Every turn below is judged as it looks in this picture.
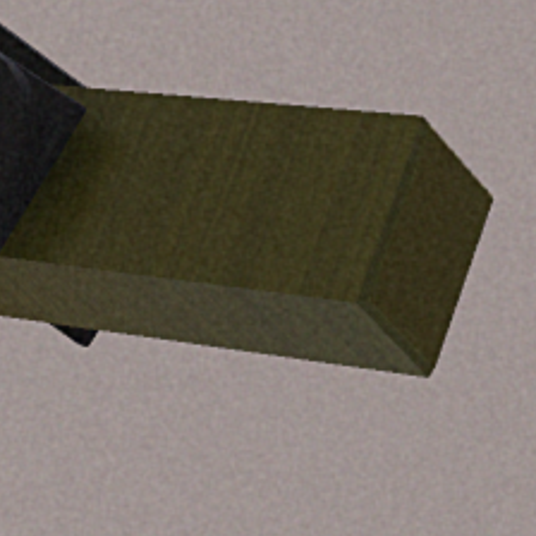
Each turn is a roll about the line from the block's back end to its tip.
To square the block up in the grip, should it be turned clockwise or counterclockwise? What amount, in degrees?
12 degrees counterclockwise
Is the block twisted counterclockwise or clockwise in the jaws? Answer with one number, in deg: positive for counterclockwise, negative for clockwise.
-12
